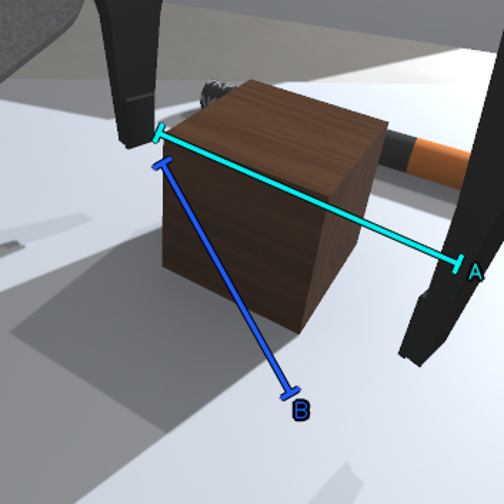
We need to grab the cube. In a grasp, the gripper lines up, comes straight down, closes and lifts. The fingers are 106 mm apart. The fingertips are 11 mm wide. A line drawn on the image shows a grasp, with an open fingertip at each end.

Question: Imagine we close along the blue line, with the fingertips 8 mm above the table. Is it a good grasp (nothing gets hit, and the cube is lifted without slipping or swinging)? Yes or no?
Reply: No
